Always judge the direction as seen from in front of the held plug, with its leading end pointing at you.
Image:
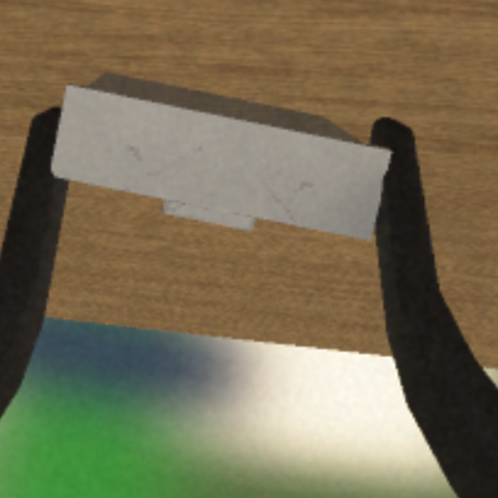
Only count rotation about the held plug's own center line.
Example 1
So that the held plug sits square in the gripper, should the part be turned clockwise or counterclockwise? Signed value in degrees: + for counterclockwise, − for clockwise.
-9.9
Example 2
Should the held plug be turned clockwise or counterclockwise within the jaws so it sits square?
clockwise
